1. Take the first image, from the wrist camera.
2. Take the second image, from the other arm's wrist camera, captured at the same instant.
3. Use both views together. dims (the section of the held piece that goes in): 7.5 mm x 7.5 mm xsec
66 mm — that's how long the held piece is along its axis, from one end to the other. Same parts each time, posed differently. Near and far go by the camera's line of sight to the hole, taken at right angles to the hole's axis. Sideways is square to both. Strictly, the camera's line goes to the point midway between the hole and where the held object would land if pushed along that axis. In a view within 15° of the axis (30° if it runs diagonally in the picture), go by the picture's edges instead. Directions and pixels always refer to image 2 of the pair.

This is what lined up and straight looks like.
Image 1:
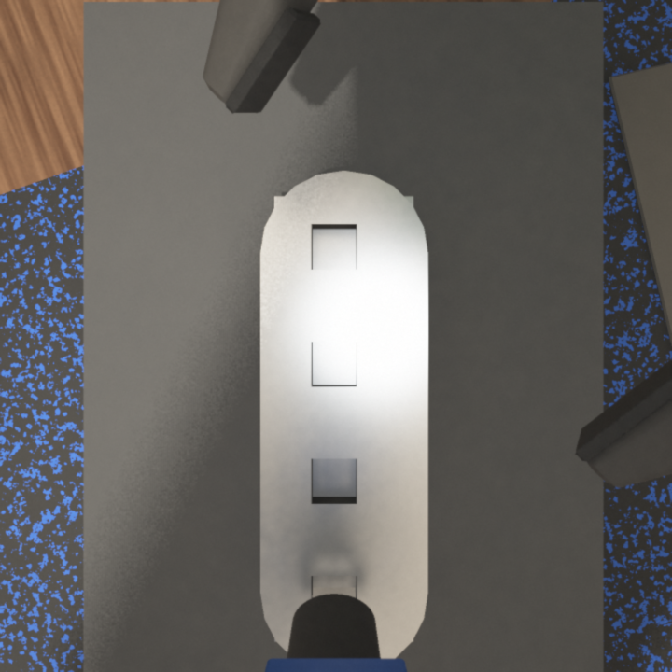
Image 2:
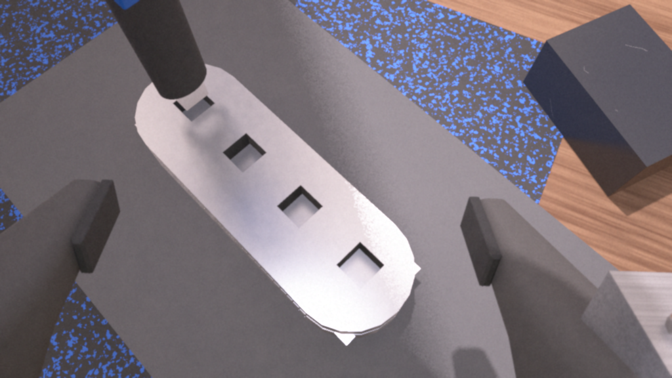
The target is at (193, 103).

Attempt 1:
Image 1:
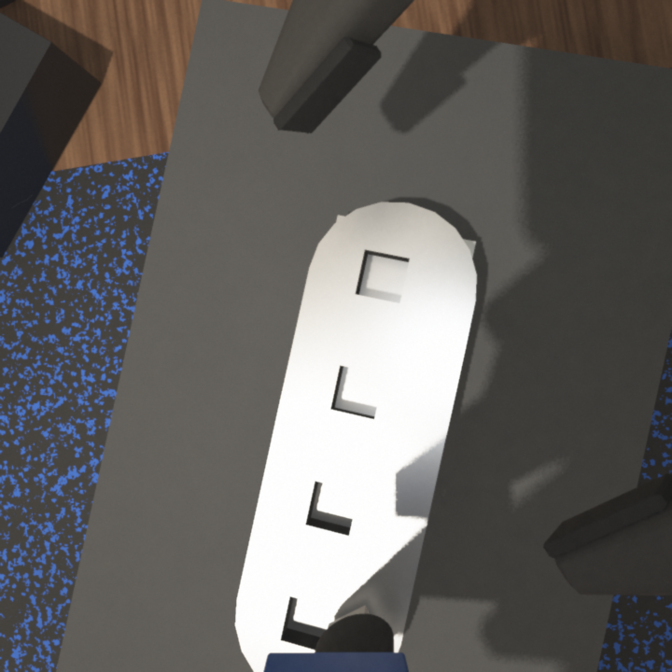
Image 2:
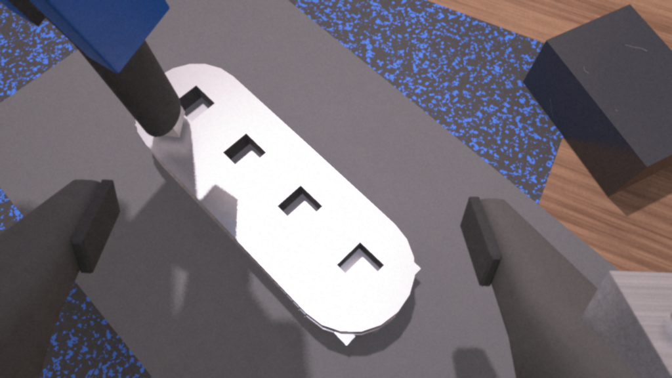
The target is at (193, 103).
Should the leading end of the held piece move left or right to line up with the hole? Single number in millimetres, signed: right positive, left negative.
9
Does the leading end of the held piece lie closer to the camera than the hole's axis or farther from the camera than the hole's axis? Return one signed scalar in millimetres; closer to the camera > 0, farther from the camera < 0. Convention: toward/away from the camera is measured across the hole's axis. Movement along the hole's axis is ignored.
4
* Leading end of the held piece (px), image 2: (169, 123)
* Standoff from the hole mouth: 2 mm

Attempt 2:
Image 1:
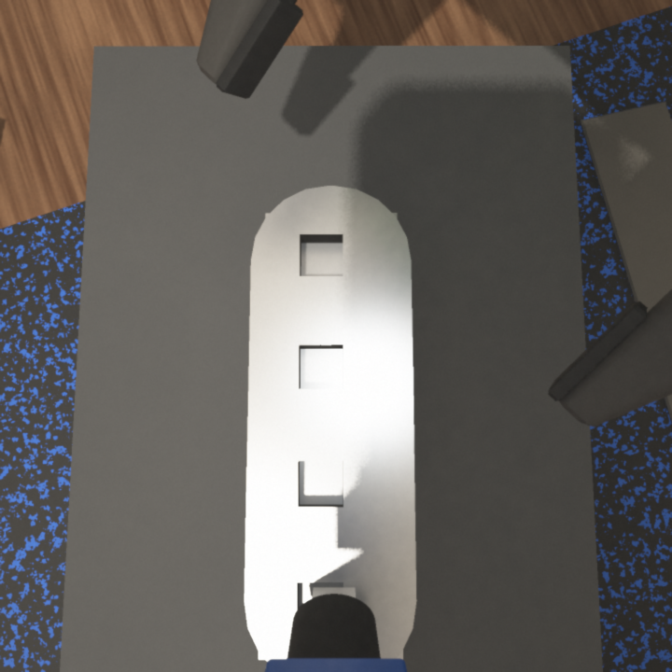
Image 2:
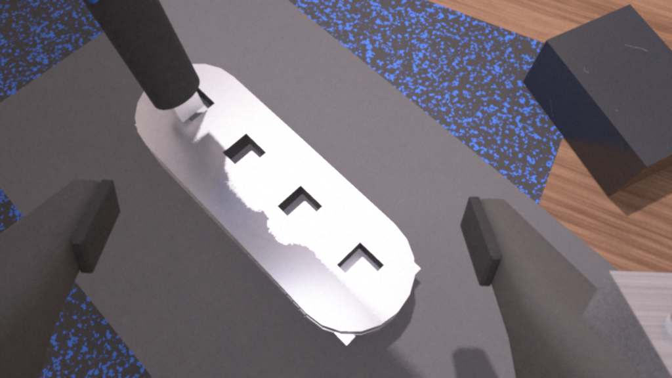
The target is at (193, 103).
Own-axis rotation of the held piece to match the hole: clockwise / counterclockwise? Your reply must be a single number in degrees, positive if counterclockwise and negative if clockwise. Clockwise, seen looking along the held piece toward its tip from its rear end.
0
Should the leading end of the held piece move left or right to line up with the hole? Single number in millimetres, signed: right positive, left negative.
2
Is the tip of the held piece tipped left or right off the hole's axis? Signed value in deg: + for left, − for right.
-3
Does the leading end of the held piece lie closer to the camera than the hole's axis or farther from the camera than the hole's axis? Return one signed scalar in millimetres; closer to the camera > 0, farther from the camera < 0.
1
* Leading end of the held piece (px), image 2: (186, 107)
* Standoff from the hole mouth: 1 mm

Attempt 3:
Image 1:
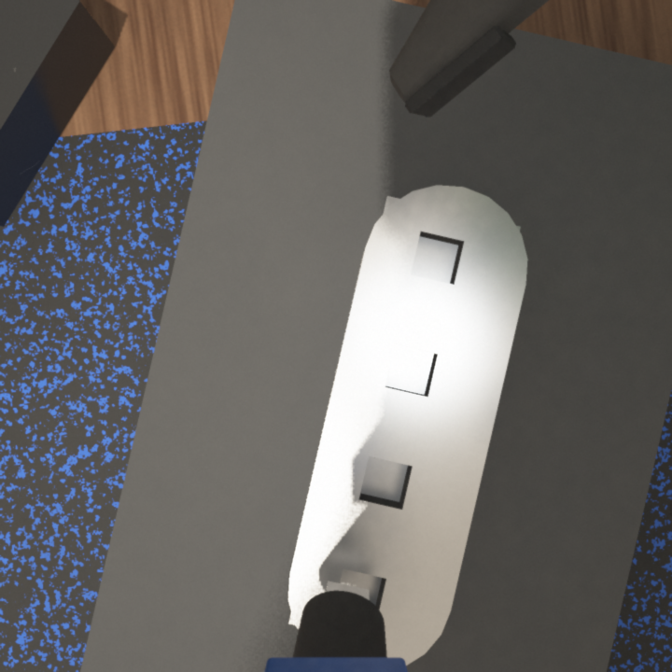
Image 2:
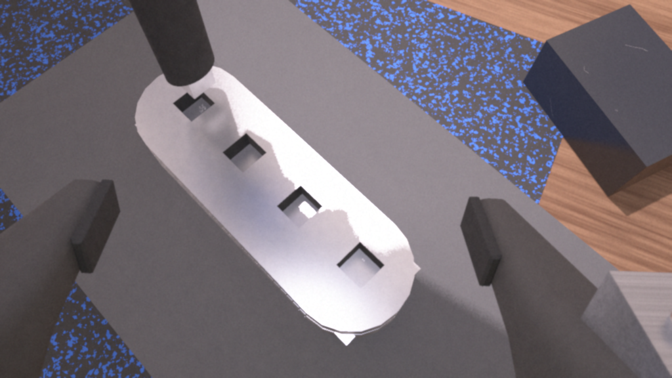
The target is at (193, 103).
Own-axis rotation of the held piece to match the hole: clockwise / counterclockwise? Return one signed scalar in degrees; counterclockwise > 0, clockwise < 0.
-2
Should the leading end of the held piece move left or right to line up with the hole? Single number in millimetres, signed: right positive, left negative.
-3
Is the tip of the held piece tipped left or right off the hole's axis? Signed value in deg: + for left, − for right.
2
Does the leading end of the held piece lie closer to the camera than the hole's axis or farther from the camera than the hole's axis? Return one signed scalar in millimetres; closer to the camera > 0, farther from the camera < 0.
-1
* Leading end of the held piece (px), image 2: (196, 83)
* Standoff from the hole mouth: 7 mm

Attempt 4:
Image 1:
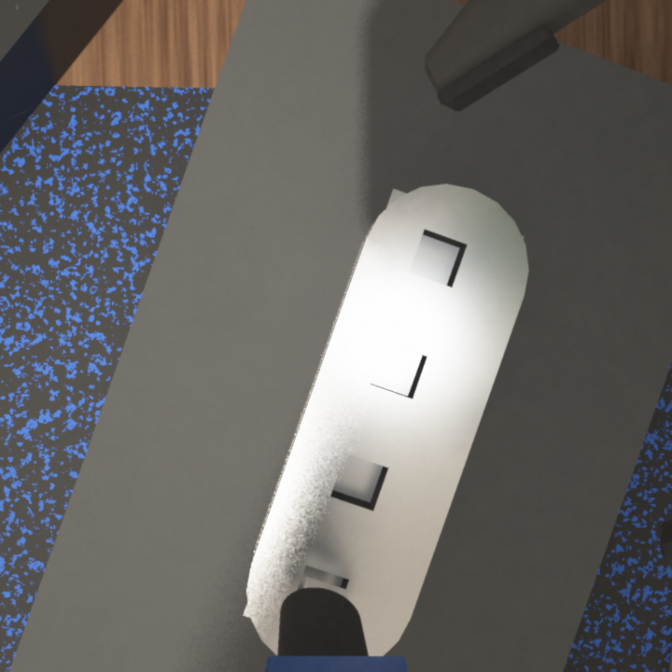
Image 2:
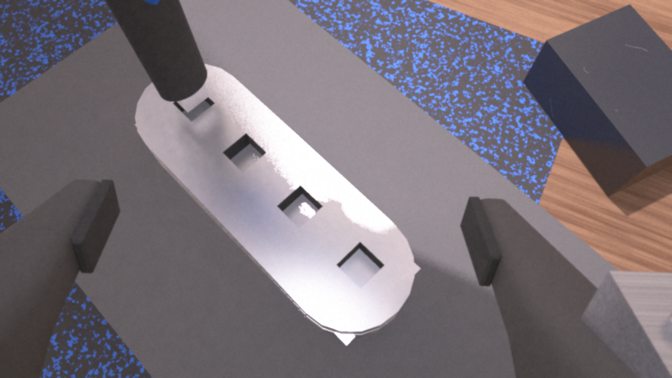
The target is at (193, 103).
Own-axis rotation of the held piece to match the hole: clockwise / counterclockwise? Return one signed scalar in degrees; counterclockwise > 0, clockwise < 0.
0
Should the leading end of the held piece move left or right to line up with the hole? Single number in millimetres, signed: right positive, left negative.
0
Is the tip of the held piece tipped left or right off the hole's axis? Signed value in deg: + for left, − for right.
0
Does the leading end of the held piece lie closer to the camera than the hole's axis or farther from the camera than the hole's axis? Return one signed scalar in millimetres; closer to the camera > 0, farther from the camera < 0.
0
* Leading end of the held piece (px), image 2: (190, 96)
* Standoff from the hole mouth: 3 mm
